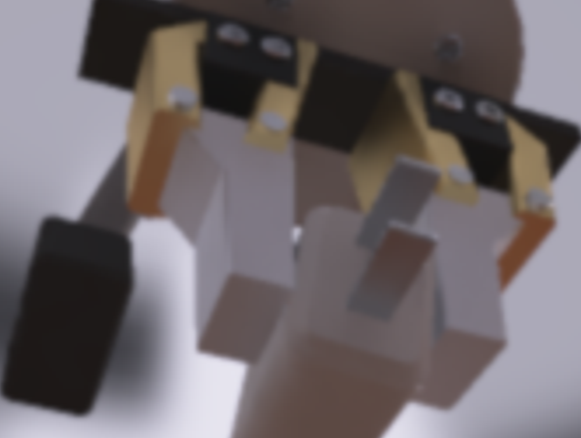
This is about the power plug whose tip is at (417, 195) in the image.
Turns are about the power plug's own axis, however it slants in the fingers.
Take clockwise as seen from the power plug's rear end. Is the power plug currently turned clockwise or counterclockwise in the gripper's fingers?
counterclockwise
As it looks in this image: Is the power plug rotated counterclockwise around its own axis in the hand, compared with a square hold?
no
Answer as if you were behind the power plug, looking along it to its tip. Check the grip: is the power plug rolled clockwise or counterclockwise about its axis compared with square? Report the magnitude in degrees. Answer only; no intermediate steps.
counterclockwise, 7 degrees
